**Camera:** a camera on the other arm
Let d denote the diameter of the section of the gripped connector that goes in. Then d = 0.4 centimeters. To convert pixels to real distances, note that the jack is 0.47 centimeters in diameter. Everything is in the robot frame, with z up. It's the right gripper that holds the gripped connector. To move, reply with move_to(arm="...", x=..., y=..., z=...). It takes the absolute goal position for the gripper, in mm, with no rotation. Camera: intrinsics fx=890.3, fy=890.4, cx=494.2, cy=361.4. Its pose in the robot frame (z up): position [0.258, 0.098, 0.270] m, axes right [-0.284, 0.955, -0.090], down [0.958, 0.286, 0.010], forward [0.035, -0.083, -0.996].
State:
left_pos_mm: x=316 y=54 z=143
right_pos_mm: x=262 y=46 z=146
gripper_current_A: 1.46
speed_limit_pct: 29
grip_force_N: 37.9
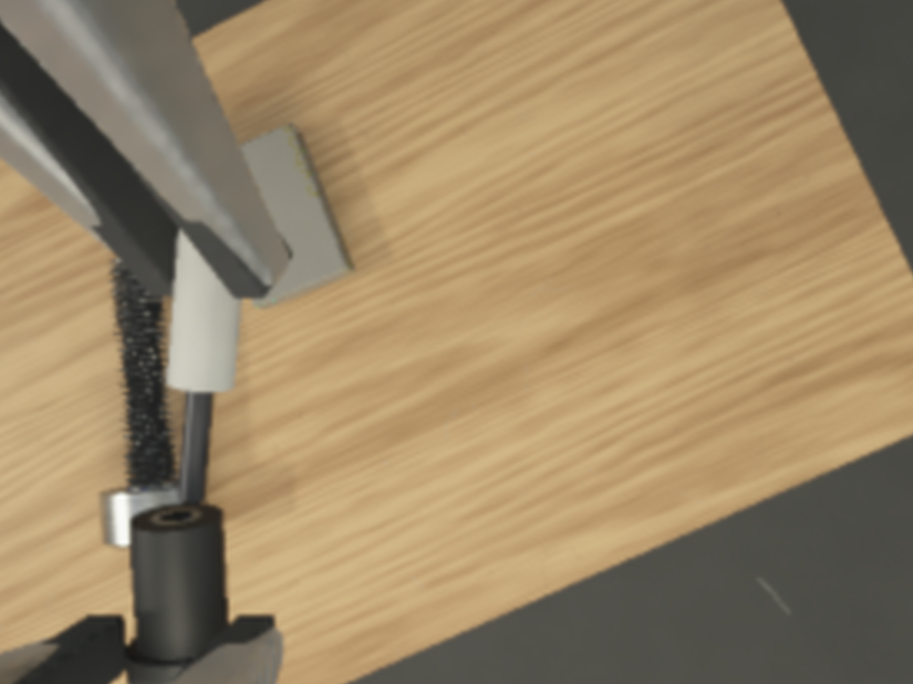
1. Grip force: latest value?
37.9 N
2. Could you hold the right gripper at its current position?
move_to(arm="right", x=262, y=46, z=146)
